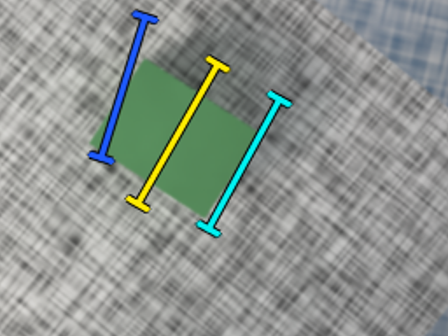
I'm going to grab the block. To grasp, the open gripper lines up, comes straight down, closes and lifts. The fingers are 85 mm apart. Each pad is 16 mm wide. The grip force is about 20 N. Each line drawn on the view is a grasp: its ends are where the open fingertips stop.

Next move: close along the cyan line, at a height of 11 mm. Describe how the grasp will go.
It slips out as the fingers close.
